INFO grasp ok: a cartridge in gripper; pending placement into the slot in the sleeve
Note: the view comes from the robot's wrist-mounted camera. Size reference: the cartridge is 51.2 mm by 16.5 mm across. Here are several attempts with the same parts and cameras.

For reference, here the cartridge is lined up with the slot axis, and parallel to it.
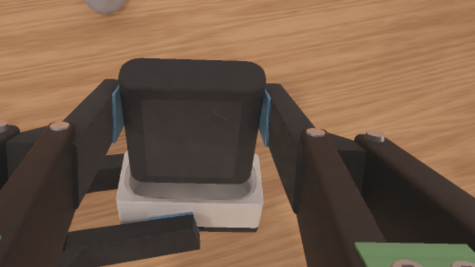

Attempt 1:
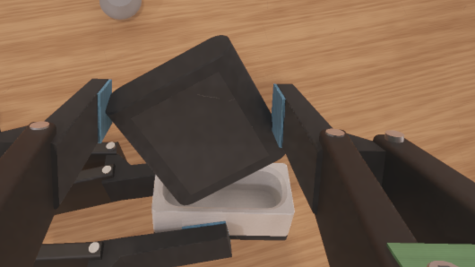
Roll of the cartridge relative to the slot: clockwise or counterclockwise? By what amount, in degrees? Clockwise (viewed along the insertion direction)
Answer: Counterclockwise, 11 deg
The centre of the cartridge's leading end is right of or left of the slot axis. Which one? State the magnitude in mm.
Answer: Right, 3 mm
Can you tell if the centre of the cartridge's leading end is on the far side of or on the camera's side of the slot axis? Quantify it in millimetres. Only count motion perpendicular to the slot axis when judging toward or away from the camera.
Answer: Camera's side, 4 mm
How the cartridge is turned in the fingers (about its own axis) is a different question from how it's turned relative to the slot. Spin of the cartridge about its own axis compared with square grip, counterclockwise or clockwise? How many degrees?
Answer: Counterclockwise, 9 deg
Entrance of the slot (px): (222, 185)

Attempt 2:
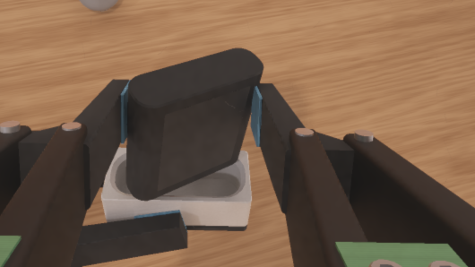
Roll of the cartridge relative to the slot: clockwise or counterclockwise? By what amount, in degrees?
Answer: Counterclockwise, 31 deg
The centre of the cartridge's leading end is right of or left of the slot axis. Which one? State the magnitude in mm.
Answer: Right, 3 mm
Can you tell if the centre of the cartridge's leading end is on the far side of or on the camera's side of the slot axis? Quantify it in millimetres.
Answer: Far side, 1 mm
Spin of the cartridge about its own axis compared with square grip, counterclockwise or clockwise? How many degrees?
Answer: Counterclockwise, 31 deg
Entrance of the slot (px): (178, 173)

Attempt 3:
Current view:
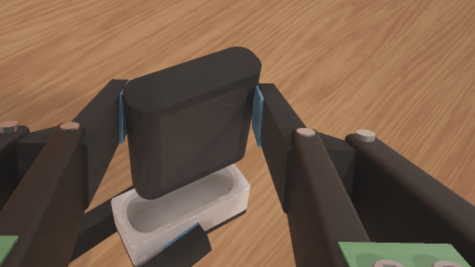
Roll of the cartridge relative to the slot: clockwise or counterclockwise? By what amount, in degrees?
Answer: Clockwise, 1 deg
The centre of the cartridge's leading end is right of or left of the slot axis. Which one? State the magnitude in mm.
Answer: Right, 4 mm
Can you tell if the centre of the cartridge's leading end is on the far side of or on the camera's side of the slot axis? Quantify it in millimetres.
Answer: Camera's side, 2 mm
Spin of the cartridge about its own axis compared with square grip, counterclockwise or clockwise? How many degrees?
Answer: Counterclockwise, 29 deg
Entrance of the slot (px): (182, 192)

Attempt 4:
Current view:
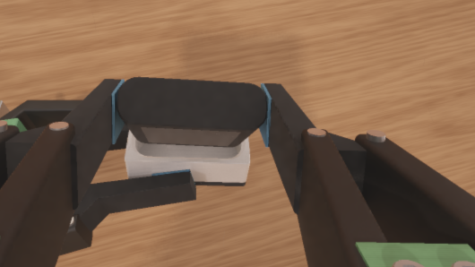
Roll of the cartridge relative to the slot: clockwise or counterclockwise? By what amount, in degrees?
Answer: 0 deg
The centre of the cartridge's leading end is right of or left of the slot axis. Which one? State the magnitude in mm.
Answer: 0 mm
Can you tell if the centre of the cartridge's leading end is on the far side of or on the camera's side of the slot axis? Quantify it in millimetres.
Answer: Camera's side, 8 mm
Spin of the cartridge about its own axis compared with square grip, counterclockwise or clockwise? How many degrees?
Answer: Clockwise, 1 deg
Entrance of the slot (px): (188, 139)

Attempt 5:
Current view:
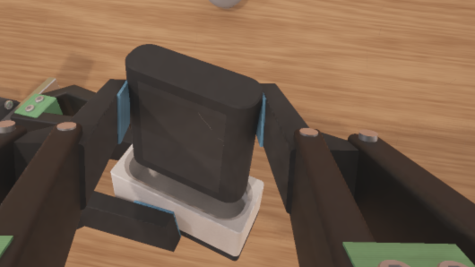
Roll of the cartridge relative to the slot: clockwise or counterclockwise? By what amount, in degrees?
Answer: 0 deg
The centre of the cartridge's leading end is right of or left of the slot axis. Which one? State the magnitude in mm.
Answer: Right, 1 mm
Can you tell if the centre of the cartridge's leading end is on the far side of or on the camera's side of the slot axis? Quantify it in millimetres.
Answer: Far side, 2 mm
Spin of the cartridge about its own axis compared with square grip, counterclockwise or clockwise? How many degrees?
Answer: Clockwise, 26 deg
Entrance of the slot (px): (187, 177)

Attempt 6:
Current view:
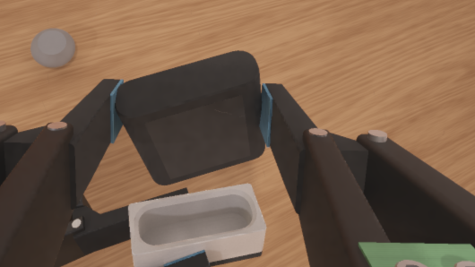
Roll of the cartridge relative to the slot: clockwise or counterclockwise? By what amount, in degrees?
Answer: Counterclockwise, 1 deg
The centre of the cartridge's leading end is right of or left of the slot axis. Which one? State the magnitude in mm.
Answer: Right, 5 mm
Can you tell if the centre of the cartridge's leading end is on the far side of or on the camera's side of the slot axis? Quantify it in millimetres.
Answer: Far side, 8 mm
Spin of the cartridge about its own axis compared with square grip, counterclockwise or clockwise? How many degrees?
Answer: Counterclockwise, 14 deg
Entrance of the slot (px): (196, 216)

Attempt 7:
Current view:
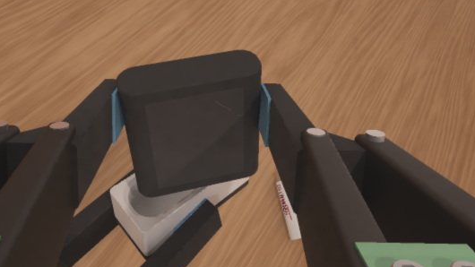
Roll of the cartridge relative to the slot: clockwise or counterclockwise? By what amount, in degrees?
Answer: Clockwise, 28 deg
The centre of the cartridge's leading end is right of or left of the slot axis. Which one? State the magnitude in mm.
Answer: Right, 6 mm
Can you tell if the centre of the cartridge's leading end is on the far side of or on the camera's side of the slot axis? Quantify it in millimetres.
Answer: Camera's side, 7 mm
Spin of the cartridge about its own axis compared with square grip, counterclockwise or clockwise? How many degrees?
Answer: Counterclockwise, 13 deg
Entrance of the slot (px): (184, 170)
